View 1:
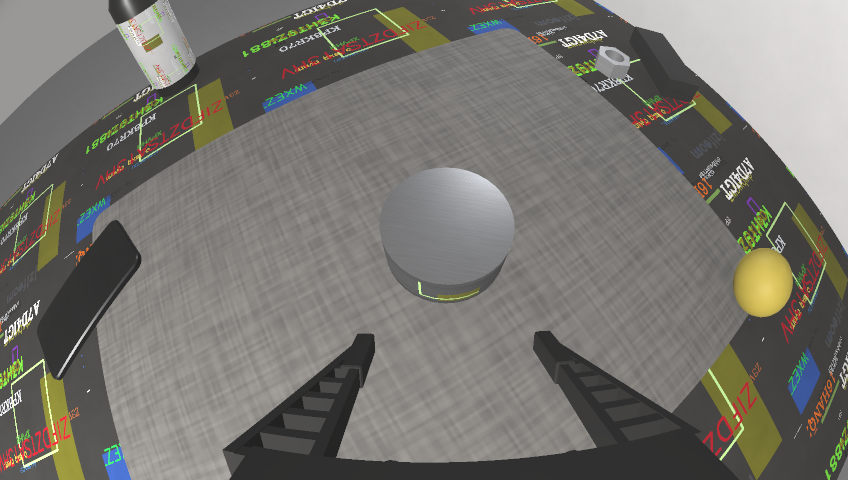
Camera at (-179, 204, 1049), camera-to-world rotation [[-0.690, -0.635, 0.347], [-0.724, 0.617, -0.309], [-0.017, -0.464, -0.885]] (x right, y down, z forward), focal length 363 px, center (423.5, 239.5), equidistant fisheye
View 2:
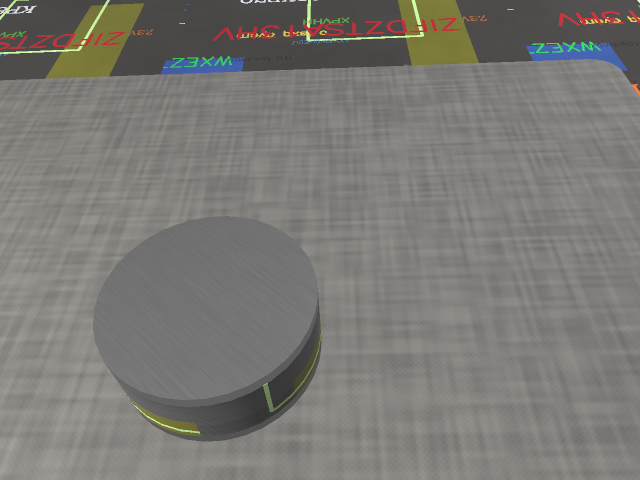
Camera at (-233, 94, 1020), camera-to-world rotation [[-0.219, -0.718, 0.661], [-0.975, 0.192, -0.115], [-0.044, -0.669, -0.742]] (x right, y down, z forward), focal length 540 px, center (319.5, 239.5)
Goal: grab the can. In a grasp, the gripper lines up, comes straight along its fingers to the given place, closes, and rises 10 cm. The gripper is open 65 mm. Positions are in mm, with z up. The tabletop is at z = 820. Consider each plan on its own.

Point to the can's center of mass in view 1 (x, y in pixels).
(446, 234)

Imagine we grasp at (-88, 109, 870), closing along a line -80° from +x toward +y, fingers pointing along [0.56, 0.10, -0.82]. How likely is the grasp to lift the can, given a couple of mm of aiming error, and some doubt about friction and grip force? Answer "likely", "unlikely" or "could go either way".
unlikely

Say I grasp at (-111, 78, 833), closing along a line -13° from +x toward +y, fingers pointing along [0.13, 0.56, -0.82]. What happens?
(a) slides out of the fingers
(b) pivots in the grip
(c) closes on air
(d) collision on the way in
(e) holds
a
